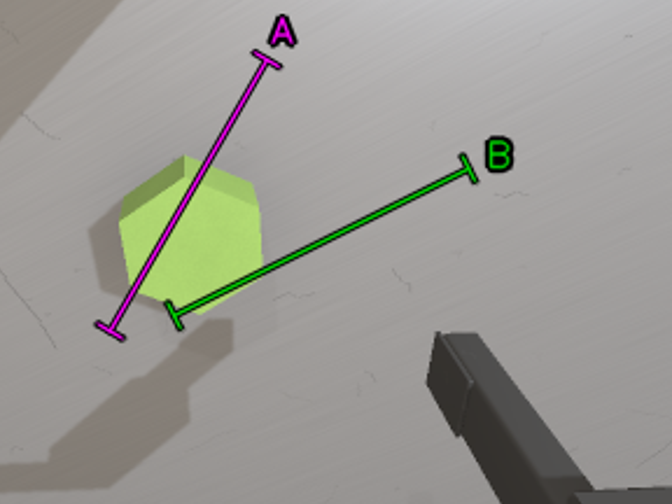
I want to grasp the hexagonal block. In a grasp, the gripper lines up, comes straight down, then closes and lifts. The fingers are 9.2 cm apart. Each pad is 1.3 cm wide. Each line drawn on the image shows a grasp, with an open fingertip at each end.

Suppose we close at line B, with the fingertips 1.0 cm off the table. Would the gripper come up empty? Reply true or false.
true
